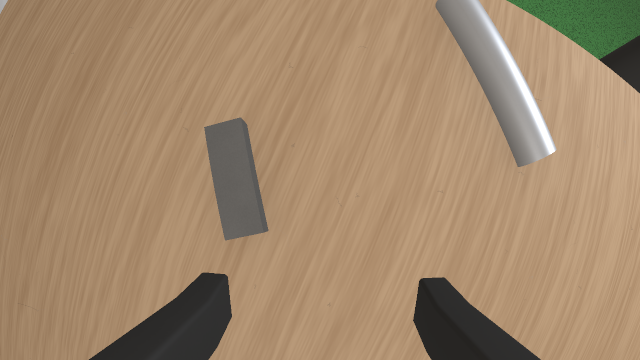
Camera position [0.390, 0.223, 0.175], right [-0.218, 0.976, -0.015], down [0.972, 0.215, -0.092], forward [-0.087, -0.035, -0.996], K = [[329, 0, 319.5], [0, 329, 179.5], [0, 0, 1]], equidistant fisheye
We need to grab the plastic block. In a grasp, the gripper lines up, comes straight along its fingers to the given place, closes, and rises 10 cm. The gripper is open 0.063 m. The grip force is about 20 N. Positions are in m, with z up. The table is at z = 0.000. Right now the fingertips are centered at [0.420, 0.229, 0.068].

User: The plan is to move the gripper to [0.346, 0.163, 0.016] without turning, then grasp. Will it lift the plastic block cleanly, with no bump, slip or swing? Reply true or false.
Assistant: false

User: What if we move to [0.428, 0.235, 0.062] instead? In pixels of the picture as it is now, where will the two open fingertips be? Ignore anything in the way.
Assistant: [244, 318] and [418, 321]

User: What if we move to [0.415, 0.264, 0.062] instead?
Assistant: [334, 304] and [497, 296]

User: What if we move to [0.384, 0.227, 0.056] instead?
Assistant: [252, 195] and [422, 198]

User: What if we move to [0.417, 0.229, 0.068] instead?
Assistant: [231, 290] and [418, 294]

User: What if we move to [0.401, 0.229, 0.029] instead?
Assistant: [262, 236] and [402, 239]

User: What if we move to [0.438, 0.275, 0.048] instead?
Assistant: [344, 350] and [486, 340]

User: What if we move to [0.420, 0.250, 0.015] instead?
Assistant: [300, 280] and [425, 279]
